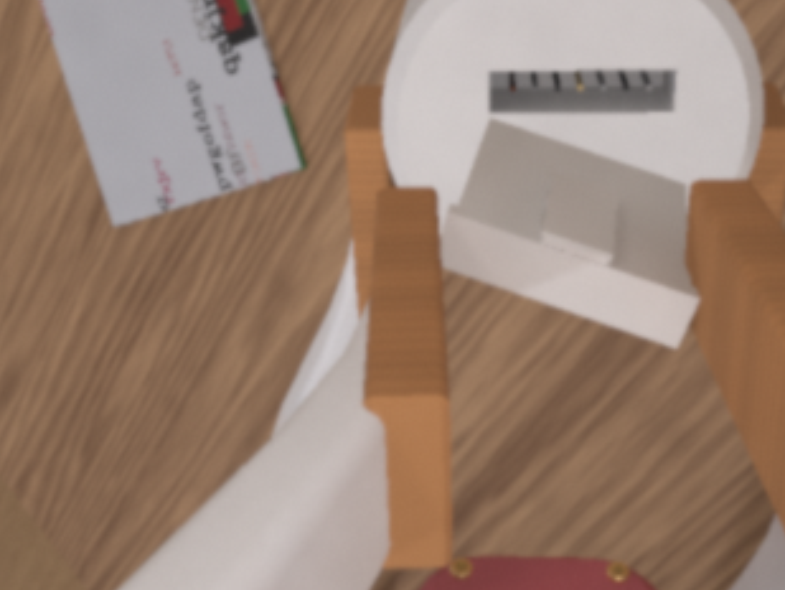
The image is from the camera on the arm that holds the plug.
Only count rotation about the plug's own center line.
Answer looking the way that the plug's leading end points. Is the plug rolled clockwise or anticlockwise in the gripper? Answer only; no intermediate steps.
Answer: clockwise
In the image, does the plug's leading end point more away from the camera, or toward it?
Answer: away
